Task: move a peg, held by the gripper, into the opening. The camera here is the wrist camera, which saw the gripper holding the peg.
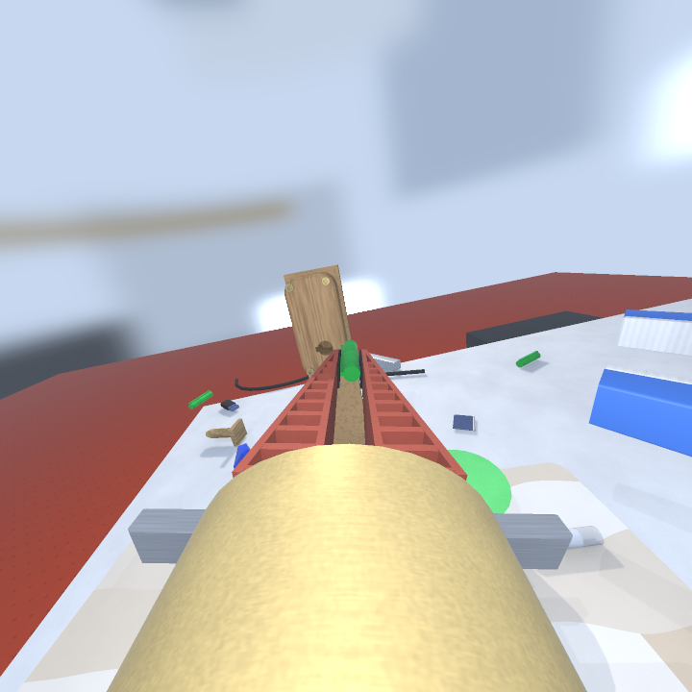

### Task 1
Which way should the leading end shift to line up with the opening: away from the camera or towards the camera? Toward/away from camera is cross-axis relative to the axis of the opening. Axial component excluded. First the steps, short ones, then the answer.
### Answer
Leading end at (350, 346), opening at (325, 348)
Gap along the axis ≈ 6.4 mm
Pushed straight in, it lands at (350, 343)
Its miss has a component of 8.4 px towards the camera
Scale that way ≈ 1.29 px/mm
Offset = 8.4 / 1.29 = 6.5 mm
=> Away
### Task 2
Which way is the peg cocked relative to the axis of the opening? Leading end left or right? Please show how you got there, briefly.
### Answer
Leading end at (350, 346)
30 mm back along its center line: (351, 366)
If it were straight, that would be at (349, 362)
The difference has a component of 2.1 px right
At about 1.66 px/mm, that's 2.1 / 1.66 = 1.3 mm
Its tail end leans asin(1.3 / 30) = 2° that way, so its leading end points left
=> Left
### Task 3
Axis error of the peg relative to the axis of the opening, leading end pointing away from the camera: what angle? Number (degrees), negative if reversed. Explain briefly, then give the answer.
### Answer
Leading end at (350, 346)
30 mm back along its center line: (351, 366)
If it were straight, that would be at (349, 362)
The difference has a component of 2.8 px away from the camera
At about 1.54 px/mm, that's 2.8 / 1.54 = 1.8 mm
Its tail end leans asin(1.8 / 30) = 3° that way, so its leading end points towards the camera
=> -3
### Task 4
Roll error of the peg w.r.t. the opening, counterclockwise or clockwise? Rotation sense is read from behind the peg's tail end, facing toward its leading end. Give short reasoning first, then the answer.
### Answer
Across its leading end, its midline runs from (342, 346) to (358, 346)
Matched to the opening, that would run from (342, 348) to (358, 345)
So it's rolled about 10° clockwise
=> Clockwise
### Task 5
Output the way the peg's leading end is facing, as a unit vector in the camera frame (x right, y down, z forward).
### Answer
[-0.01, -0.39, 0.92]
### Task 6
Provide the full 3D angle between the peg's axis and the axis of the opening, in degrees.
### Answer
4 deg
